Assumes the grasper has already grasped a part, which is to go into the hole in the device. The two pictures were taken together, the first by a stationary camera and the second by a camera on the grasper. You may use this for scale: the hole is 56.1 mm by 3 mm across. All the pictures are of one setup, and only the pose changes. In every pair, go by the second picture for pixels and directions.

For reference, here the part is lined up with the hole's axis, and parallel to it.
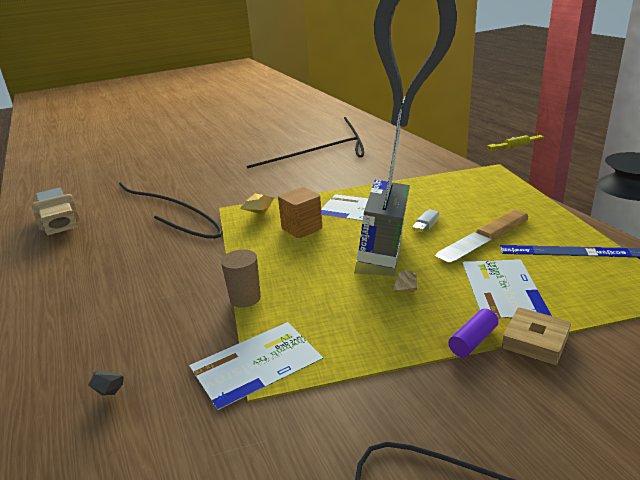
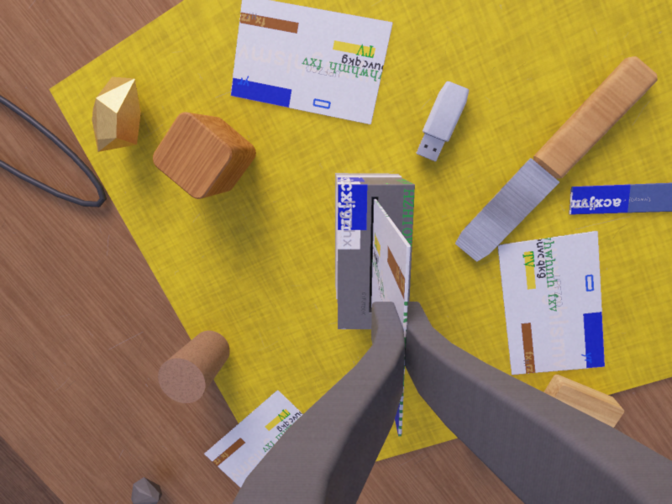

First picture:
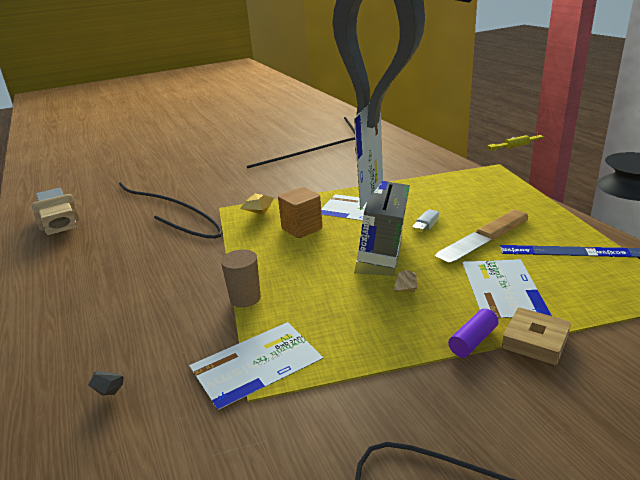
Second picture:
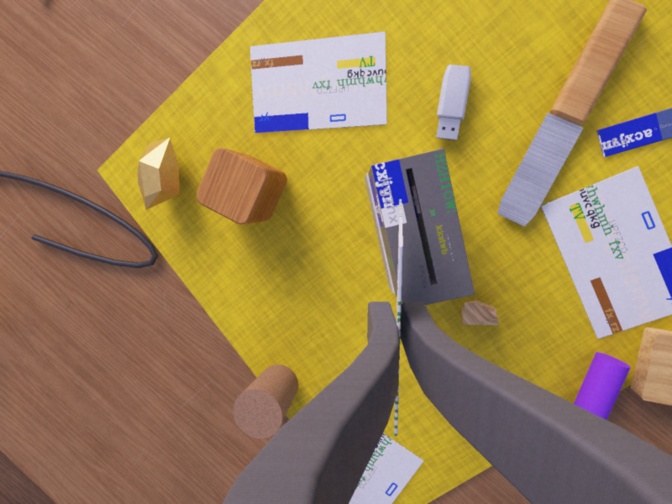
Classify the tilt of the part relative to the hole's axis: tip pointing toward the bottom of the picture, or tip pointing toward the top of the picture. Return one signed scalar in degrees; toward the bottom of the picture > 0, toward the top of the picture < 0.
-10
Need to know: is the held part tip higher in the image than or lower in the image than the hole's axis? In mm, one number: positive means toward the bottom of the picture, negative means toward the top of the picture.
13.8
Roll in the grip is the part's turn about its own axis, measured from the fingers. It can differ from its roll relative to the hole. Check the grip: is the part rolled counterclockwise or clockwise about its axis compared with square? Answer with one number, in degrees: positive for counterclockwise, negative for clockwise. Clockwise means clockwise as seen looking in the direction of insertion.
1
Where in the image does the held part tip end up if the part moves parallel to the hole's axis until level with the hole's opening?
(397, 256)
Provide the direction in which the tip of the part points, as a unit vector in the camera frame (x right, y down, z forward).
[0.15, -0.24, 0.96]
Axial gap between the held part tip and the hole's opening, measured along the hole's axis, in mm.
4.8 mm

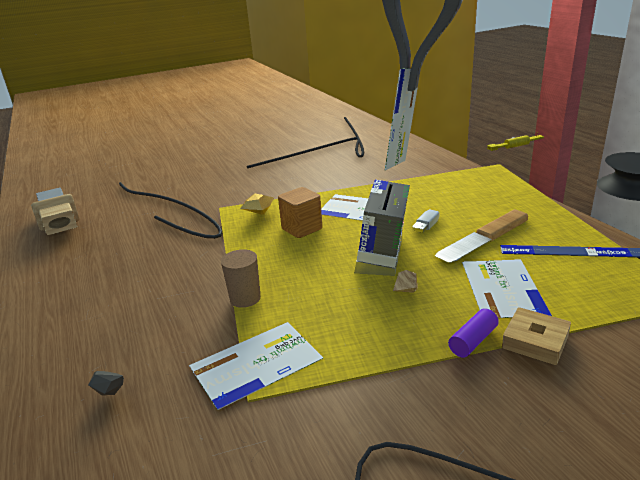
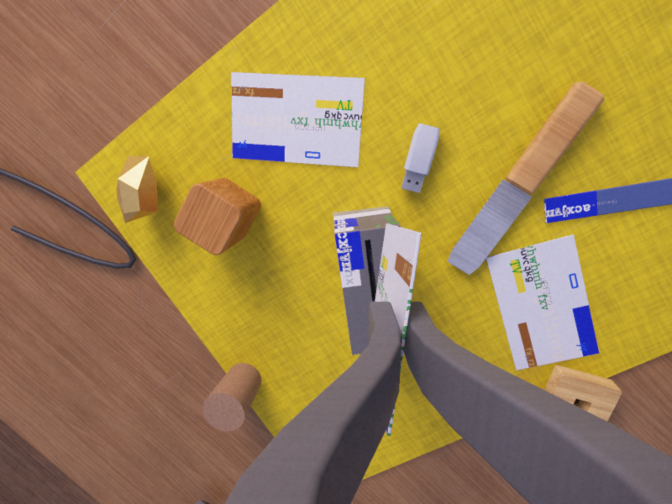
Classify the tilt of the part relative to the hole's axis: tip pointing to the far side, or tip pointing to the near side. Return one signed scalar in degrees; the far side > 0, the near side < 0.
9
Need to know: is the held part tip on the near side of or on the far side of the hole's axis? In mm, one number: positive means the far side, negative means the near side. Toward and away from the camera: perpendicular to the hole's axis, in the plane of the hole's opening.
-13.8
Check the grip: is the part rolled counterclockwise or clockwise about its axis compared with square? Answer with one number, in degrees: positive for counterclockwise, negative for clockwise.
-8
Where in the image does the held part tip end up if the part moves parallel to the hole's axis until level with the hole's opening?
(373, 264)
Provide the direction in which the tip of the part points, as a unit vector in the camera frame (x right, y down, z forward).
[0.03, -0.08, 1.00]
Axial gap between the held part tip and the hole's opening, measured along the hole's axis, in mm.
25.7 mm
